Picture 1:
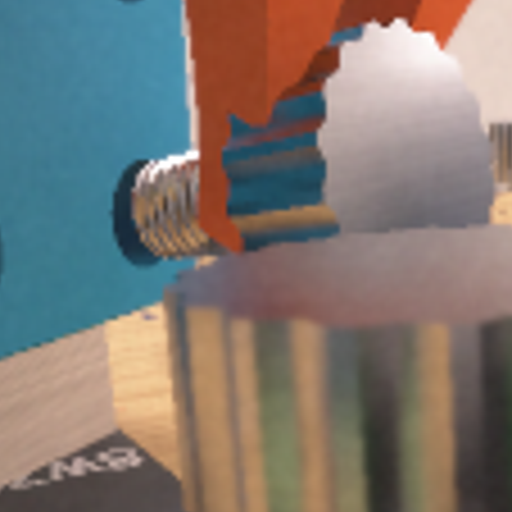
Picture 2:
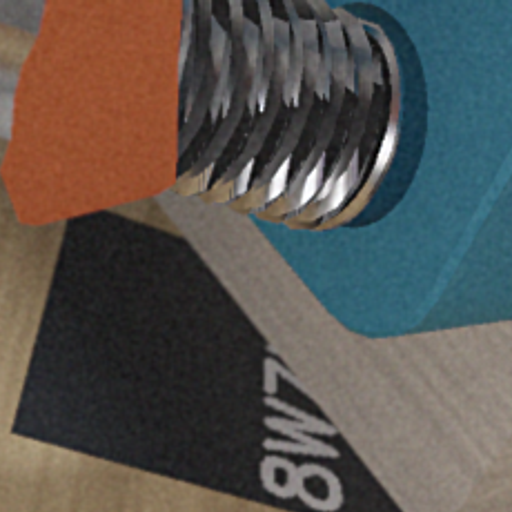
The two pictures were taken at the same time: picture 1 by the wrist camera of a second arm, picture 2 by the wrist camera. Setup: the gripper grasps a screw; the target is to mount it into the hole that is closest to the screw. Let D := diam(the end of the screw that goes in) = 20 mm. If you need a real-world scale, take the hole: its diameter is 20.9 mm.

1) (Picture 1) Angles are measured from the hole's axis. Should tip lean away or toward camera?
toward
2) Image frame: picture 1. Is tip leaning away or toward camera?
away
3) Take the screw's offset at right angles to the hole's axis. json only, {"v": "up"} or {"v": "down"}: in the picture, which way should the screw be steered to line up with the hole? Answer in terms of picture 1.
{"v": "down"}
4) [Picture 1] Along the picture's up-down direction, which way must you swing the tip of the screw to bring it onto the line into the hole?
Upward
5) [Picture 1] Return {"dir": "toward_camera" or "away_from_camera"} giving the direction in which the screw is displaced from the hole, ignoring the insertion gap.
{"dir": "away_from_camera"}
